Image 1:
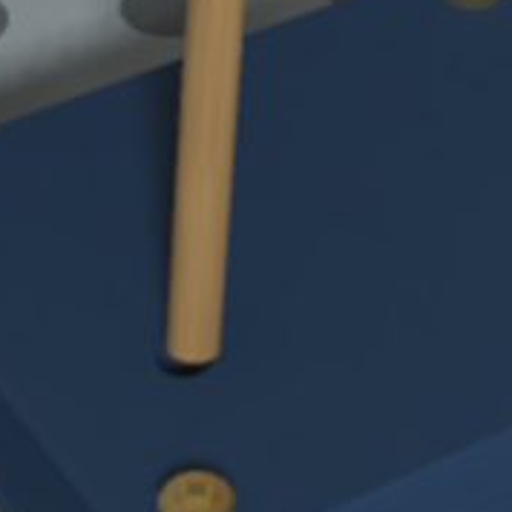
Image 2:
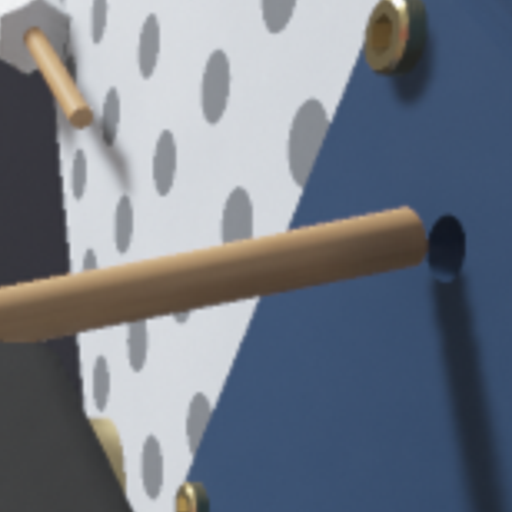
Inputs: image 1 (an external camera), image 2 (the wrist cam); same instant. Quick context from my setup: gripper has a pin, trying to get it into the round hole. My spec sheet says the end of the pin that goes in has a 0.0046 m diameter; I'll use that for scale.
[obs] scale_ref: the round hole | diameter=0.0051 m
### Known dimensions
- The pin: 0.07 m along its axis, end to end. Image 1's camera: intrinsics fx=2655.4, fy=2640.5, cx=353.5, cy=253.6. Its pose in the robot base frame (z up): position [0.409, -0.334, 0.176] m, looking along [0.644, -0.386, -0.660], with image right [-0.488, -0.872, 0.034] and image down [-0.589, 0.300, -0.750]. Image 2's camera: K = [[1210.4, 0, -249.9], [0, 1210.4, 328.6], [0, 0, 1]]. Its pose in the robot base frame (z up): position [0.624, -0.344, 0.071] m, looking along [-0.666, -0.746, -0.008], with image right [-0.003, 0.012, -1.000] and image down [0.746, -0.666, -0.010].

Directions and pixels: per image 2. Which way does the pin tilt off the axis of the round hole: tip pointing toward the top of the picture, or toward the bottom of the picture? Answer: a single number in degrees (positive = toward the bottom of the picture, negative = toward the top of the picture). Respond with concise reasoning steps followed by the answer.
Tip at (409, 237)
20 mm back along its center line: (152, 288)
If it were straight, that would be at (148, 234)
The difference has a component of 53.8 px toward the bottom of the picture
At about 13.11 px/mm, that's 53.8 / 13.11 = 4.1 mm
Its tail end leans asin(4.1 / 20) = 12° that way, so its tip points toward the top of the picture
So: -12

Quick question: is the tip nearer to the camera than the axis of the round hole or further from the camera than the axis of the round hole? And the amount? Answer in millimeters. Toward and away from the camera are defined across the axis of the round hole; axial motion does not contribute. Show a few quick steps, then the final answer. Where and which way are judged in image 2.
Image 2: tip at (409, 237), round hole at (445, 248)
Image 1: tip at (192, 347), round hole at (184, 357)
Let g be the gap along the axis, d the offset away from image 2's camera, and s the offset downward in image 2
s ≈ -0.8 mm
In image 2 it looks 2.5 mm out along the axis: 0.86 g + 0.5 d = 2.5
In image 1 it looks 0.8 mm across the axis (right is positive): 0.94 d + 0.35 s = 0.8
Solving: g = 2.2 mm, d = 1.1 mm
So: Further, 1.1 mm
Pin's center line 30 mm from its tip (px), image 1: (214, 32)
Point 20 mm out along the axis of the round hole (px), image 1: (182, 180)
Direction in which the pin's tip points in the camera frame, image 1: [-0.09, 0.86, 0.50]
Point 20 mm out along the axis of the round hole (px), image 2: (182, 245)
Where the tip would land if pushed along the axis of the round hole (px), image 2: (438, 237)
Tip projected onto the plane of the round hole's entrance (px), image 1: (193, 366)
